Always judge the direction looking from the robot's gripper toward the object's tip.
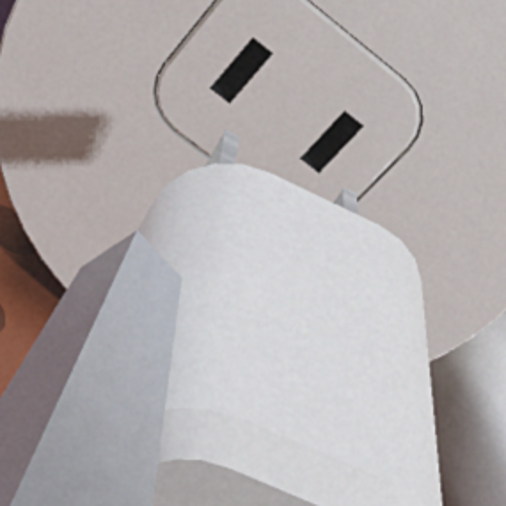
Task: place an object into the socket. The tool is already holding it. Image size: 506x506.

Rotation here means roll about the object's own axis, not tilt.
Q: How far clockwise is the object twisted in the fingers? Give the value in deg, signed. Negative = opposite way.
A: -25.3
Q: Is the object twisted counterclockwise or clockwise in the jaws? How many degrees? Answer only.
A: 25.3° counterclockwise
